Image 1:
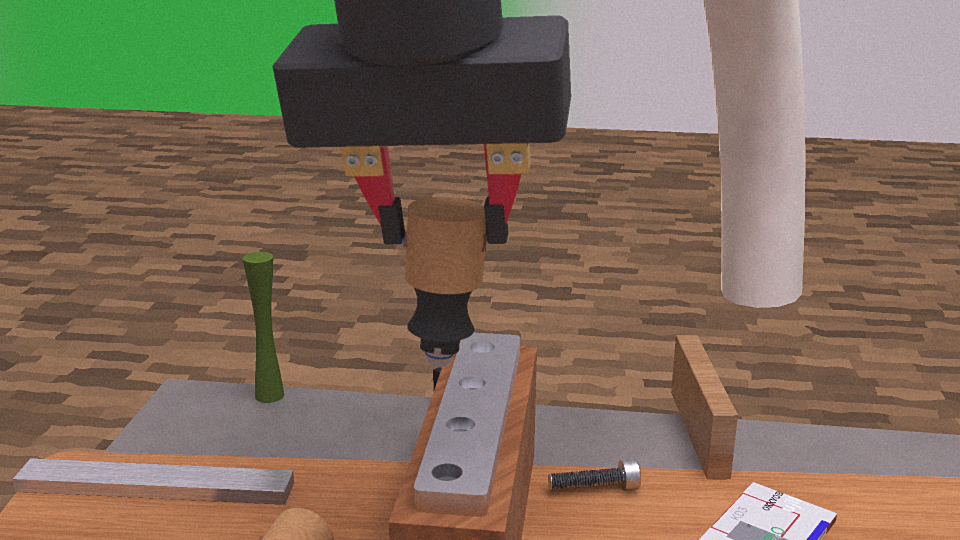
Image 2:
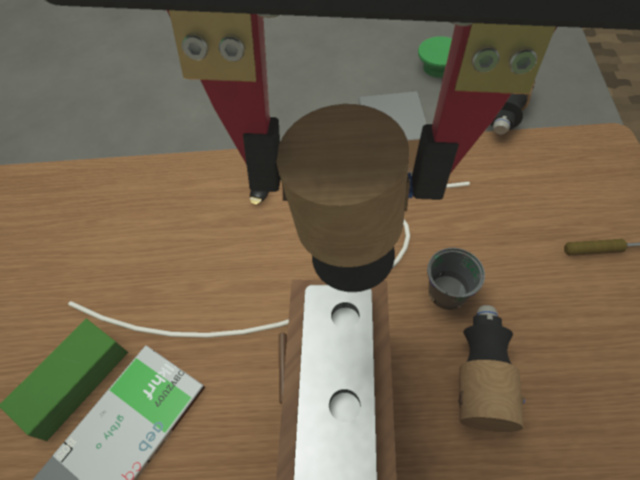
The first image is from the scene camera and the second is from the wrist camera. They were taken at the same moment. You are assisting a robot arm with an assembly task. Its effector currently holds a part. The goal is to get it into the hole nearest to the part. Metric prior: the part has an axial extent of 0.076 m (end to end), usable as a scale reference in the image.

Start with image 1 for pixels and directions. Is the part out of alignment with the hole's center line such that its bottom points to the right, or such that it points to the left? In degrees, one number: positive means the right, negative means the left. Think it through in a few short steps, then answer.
Bottom at (438, 362)
50 mm back along its center line: (444, 263)
If it were straight, that would be at (437, 264)
The difference has a component of 7.2 px to the right
At about 2.21 px/mm, that's 7.2 / 2.21 = 3.3 mm
Its top leans asin(3.3 / 50) = 4° that way, so its bottom points to the left
Final answer: -4
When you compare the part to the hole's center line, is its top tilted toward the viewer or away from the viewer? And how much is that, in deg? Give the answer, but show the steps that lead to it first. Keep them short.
Bottom at (438, 362)
50 mm back along its center line: (444, 263)
If it were straight, that would be at (437, 264)
The difference has a component of 1.0 px away from the viewer
At about 0.84 px/mm, that's 1.0 / 0.84 = 1.2 mm
Its top leans asin(1.2 / 50) = 1° that way, so its bottom points toward the viewer
Final answer: 1° away
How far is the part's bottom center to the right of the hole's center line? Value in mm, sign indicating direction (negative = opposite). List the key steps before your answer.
Bottom at (438, 362), hole at (447, 472)
Gap along the axis ≈ 56.2 mm
Pushed straight in, it lands at (440, 464)
Its miss has a component of 6.9 px to the left
Scale that way ≈ 2.05 px/mm
Offset = 6.9 / 2.05 = 3.4 mm
Final answer: -3.4
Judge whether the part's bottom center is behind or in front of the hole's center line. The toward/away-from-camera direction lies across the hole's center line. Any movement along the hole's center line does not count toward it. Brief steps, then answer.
Image 1: bottom at (438, 362), hole at (447, 472)
Image 2: bottom at (355, 275), hole at (345, 315)
Let g be the gap along the axis, d the offset away from image 1's camera, and s the offset to the right in image 1
s ≈ -3.4 mm
In image 1 it looks 50.9 mm out along the axis: 0.83 g + 0.55 d = 50.9
In image 2 it looks 16.0 mm out along the axis: 0.39 g - 0.91 d - 0.13 s = 16.0
Solving: g = 56.6 mm, d = 7.2 mm
Final answer: behind
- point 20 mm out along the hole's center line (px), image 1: (446, 436)
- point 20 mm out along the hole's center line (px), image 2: (345, 298)
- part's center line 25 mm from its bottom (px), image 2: (352, 245)
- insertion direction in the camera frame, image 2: [0.05, 0.54, 0.84]
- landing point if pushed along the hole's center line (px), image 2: (354, 327)
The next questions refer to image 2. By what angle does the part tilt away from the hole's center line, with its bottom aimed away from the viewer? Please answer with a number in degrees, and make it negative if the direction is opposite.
2
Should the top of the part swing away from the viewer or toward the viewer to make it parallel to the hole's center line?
away
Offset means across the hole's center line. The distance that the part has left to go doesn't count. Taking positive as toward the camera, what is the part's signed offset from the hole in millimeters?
+6.6 mm
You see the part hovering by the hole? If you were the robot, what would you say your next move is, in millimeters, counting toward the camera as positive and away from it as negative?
-6.6 mm
